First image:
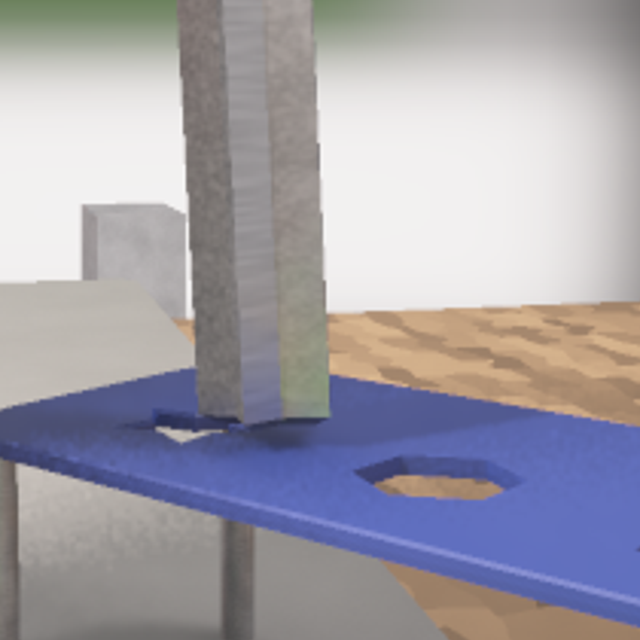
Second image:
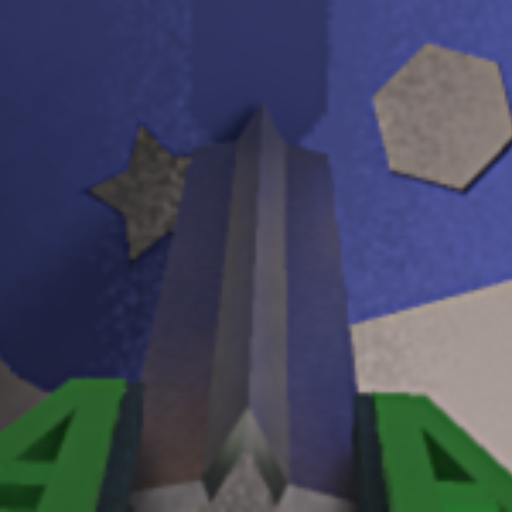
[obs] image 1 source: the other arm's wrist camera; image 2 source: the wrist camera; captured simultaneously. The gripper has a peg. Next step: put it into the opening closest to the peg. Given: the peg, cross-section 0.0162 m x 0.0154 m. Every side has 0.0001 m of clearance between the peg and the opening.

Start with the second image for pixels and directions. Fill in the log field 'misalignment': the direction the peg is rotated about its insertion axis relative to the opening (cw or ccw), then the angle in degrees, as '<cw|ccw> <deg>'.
cw 17
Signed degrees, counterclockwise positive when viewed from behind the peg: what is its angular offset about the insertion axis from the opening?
-17
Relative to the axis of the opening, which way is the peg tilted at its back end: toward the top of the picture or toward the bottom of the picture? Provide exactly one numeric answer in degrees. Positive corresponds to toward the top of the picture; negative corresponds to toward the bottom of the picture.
-1
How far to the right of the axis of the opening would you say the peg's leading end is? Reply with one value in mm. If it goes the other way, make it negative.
12.0
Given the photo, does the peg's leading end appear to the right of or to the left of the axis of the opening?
Right
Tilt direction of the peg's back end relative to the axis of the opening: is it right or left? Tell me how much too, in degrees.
Left, 4°
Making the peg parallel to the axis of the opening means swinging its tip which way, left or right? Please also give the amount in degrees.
Left, 4°
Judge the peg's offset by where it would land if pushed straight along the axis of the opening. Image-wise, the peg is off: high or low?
High
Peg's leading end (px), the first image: (271,420)
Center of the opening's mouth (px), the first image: (190,423)
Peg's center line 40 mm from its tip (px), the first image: (254,75)
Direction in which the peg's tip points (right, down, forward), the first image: [0.05, 0.99, 0.09]
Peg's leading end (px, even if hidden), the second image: (259,171)
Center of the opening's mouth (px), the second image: (158,197)
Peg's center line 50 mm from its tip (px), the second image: (251,333)
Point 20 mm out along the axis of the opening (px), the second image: (155,249)
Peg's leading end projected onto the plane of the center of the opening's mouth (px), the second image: (258,166)
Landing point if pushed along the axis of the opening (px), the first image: (271,439)
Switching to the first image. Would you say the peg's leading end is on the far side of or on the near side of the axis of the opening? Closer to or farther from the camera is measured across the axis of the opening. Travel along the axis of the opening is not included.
Near side
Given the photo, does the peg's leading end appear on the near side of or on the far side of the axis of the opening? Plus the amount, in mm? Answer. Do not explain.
Near side, 7.9 mm
